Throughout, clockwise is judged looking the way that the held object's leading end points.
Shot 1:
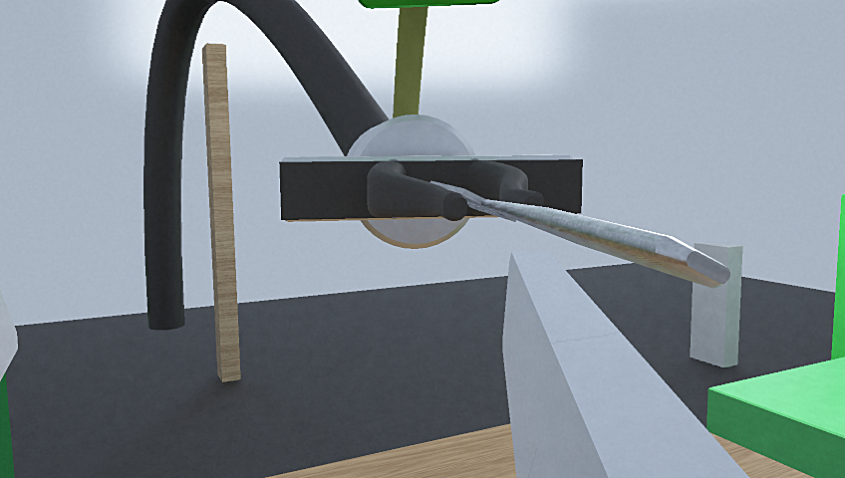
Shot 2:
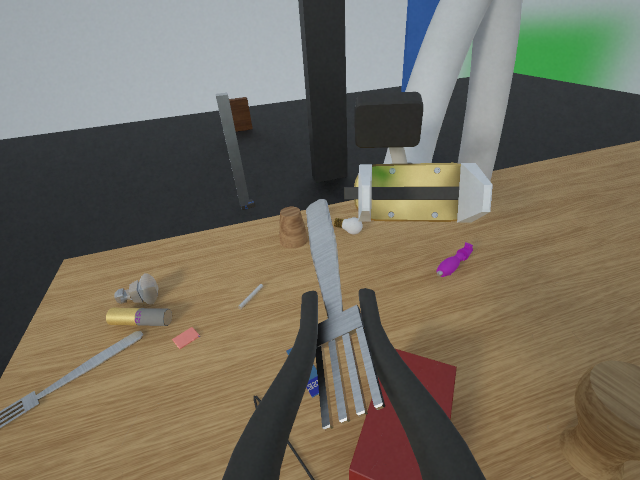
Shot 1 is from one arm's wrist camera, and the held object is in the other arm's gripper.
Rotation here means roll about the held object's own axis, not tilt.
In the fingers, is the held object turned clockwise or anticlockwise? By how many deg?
Anticlockwise, 26.7°
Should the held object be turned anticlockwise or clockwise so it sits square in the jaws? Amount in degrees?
Clockwise, 26.7°
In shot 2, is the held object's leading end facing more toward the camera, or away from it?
Away
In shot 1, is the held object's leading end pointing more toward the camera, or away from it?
Toward
